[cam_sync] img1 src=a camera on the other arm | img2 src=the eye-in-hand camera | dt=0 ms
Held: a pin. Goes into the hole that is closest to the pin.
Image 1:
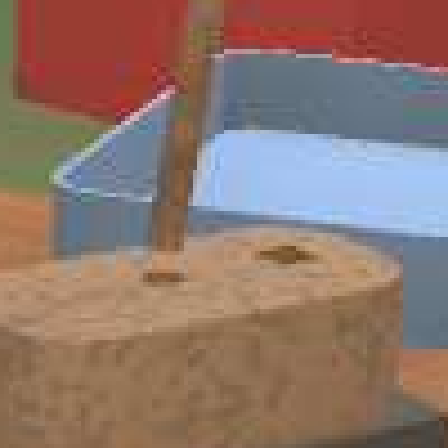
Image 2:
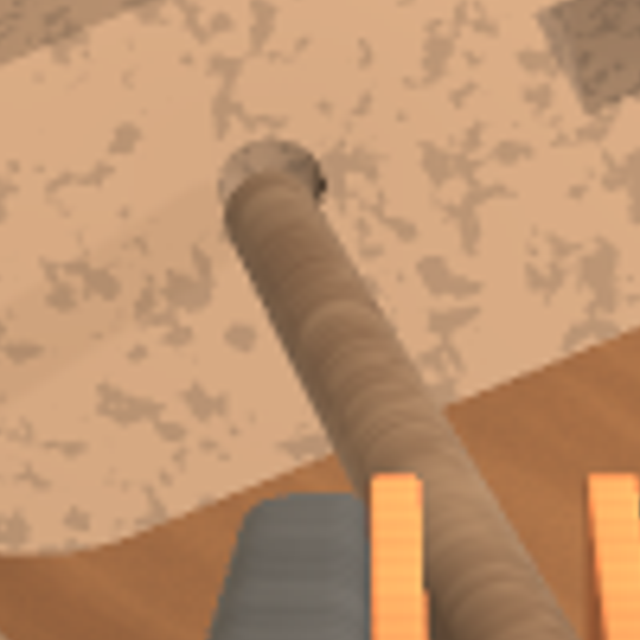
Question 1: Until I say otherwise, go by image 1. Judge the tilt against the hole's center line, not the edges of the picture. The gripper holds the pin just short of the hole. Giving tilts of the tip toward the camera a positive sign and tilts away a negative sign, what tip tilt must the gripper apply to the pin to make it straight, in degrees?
-16°
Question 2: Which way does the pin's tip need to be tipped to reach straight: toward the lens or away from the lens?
Away from the lens, by 16°.
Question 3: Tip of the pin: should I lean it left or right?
Right.
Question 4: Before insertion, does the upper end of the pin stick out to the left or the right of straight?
right
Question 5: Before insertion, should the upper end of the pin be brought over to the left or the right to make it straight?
left
